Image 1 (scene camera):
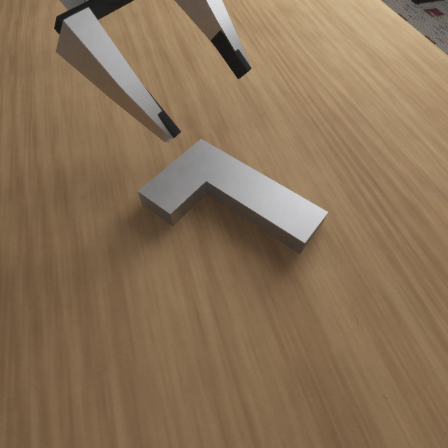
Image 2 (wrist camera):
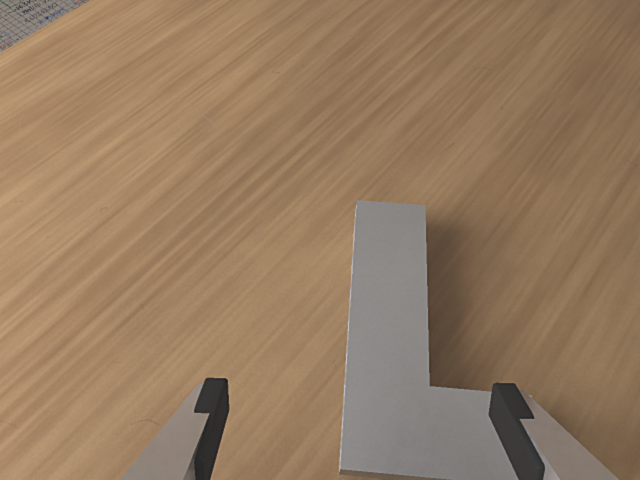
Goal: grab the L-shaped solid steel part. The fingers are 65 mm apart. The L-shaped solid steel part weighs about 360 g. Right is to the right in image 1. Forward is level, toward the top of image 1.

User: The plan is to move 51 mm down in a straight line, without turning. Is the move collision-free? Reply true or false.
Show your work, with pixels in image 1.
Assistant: Path of the gripper's tip: (212, 103) to (213, 164)
Height above the table: 49 mm to -1 mm
After 33 mm, a finger hits the L-shaped solid steel part at (177, 177).
Answer: false
